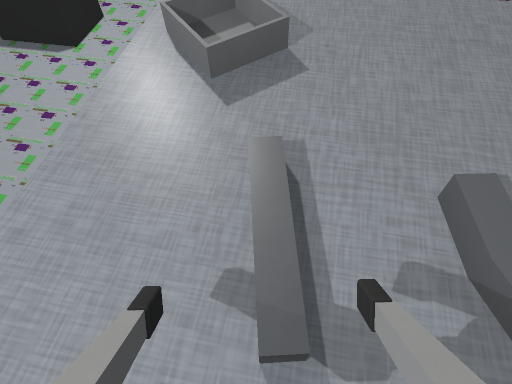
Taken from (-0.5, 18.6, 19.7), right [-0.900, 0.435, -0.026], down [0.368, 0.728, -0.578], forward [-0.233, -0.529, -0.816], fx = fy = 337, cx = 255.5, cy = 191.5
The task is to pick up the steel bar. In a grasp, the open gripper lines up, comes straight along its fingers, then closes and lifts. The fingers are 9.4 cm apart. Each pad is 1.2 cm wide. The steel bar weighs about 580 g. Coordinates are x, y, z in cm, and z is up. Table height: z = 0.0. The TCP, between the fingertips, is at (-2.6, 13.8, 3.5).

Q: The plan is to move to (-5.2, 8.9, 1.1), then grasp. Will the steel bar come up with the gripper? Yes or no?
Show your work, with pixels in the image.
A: Open fingertips: (190, 224) and (338, 219)
Their height above the table: 1.1 cm
Way in: clear.
The fingers overlap it by 2.0 cm from their tips.
Width at the pads: 2.4 cm
Once gripped, the pads press on it head-on.
Weight: about 580 g
Center of mass: (272, 231)
The pads can hold that.
Answer: Yes

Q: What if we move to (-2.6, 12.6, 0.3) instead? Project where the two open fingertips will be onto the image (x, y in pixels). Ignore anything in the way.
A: (170, 299) and (333, 294)
